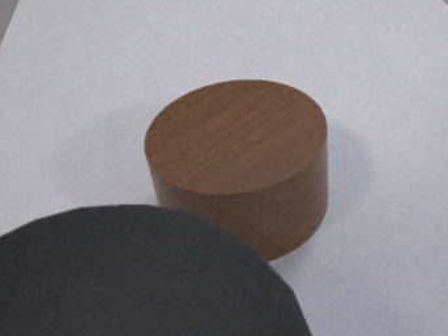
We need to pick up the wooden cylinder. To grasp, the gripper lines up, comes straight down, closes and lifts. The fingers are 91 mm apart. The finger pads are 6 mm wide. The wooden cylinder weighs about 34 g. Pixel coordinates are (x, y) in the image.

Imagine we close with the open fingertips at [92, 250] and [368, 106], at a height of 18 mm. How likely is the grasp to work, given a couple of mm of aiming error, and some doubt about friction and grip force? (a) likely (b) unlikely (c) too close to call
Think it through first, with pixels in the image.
Way in: clear.
The fingers overlap it by 10 mm from their tips.
Width at the pads: 49 mm
Once gripped, the pads press on it about 10° from head-on.
Weight: about 34 g
Center of mass: [241, 165], 7 mm horizontally from the middle of where it's gripped
The pads can hold that.
Answer: a
